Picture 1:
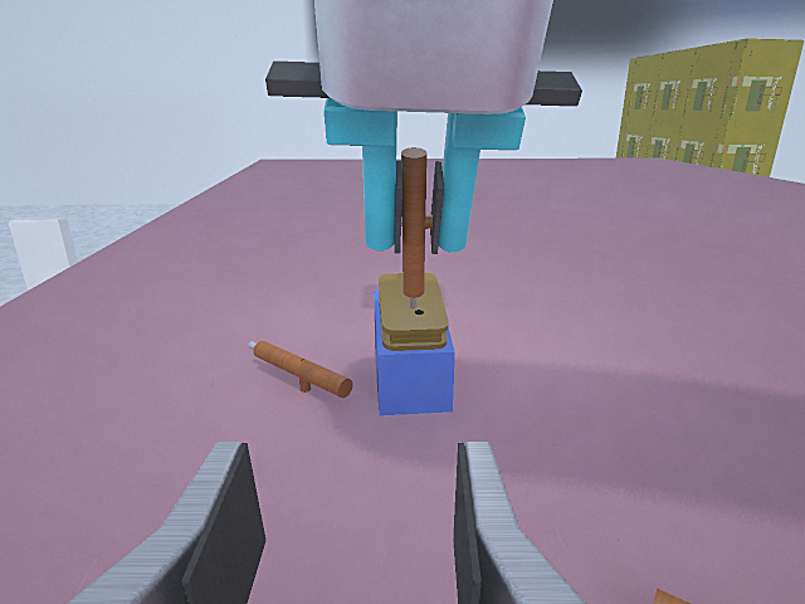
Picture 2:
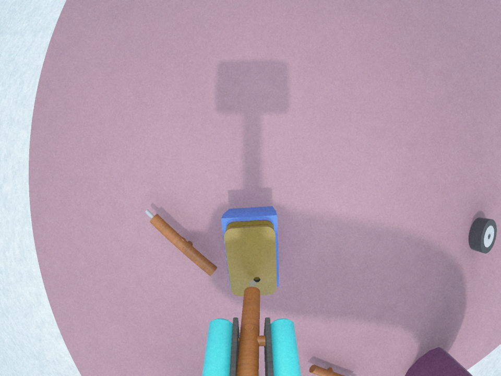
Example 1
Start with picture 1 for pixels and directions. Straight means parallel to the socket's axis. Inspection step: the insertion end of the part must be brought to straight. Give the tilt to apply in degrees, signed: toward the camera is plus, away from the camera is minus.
6°

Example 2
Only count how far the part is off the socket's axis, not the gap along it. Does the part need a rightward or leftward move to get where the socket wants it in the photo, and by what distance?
Rightward, 2.7 mm

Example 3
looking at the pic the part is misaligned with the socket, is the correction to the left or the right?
to the right
